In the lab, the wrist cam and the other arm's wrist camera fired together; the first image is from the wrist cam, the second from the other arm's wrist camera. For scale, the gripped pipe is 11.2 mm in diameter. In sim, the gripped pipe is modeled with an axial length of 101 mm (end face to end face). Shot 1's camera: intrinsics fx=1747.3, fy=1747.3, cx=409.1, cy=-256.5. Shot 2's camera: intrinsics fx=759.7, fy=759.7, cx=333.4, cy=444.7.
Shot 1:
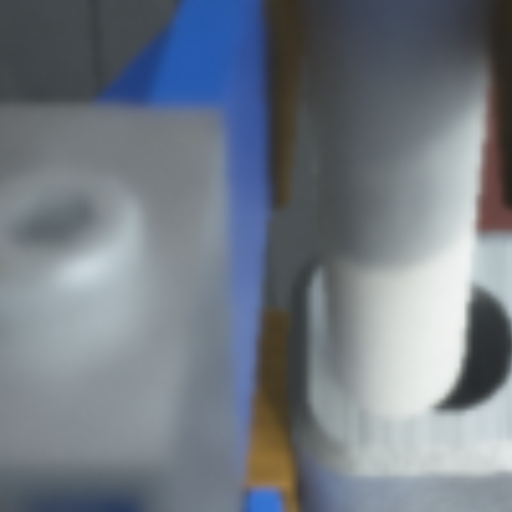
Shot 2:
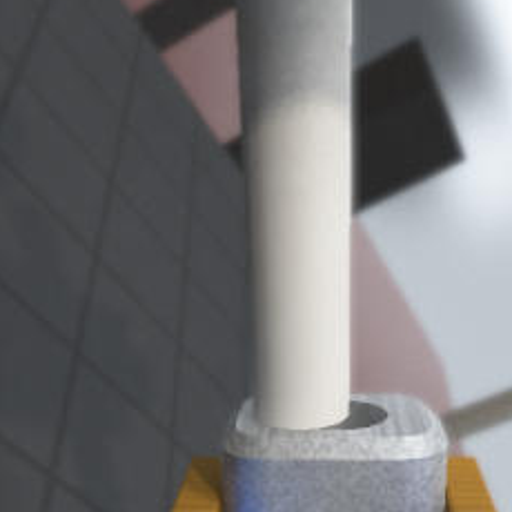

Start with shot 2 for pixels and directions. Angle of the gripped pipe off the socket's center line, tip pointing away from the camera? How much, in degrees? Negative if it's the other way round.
2
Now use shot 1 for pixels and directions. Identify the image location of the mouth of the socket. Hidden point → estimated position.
(448, 343)
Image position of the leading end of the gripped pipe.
(395, 348)
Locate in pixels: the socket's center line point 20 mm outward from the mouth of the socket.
(455, 243)
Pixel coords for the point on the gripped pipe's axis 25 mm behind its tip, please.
(396, 233)
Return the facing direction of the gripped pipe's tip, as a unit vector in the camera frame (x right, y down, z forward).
[-0.01, 0.61, 0.79]
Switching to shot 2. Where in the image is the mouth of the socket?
(339, 414)
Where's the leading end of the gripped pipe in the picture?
(301, 412)
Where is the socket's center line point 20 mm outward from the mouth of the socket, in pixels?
(339, 238)
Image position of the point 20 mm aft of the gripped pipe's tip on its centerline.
(297, 236)
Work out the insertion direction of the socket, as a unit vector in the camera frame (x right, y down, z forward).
[0.00, 0.94, 0.34]
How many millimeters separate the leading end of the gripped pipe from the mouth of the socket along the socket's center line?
0.4 mm
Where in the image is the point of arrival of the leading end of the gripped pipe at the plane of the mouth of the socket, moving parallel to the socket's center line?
(301, 415)
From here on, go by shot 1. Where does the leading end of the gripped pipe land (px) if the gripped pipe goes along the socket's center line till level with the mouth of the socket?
(395, 350)
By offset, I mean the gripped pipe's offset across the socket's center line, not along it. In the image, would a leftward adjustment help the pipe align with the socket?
No
